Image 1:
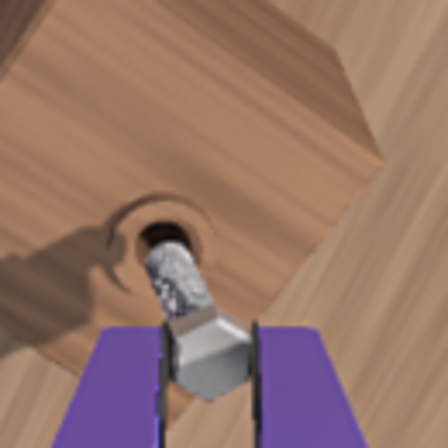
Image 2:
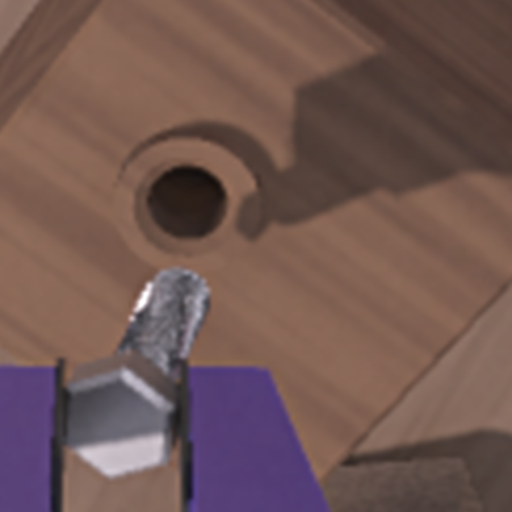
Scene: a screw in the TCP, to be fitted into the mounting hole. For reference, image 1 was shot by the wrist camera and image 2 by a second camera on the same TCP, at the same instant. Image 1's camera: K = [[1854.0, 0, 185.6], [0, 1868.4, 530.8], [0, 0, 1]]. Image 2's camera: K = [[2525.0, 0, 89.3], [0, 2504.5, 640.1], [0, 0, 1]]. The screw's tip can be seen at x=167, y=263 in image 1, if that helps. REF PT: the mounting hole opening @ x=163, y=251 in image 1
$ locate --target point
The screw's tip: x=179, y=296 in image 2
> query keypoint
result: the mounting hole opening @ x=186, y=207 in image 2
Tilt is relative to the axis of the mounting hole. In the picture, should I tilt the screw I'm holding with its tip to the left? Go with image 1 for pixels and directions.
No
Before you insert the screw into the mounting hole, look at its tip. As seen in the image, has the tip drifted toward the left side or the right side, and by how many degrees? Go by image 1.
The left side, 7.3 degrees
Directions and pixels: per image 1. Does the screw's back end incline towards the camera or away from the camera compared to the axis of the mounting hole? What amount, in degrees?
1.2° away
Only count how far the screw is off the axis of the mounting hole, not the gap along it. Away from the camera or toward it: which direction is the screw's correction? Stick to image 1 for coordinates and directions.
Away from the camera.
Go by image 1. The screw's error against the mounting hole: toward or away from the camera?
Toward
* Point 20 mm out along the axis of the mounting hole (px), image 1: x=177, y=336
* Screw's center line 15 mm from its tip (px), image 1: x=198, y=329
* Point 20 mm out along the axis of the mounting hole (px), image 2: x=167, y=316
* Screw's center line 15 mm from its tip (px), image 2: x=137, y=382
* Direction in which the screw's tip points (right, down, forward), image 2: [0.23, -0.53, 0.82]
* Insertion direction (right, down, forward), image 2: [0.10, -0.54, 0.83]
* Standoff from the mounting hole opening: 9.8 mm
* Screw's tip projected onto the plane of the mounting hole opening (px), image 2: x=188, y=244
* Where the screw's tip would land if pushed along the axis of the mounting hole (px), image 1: x=161, y=225
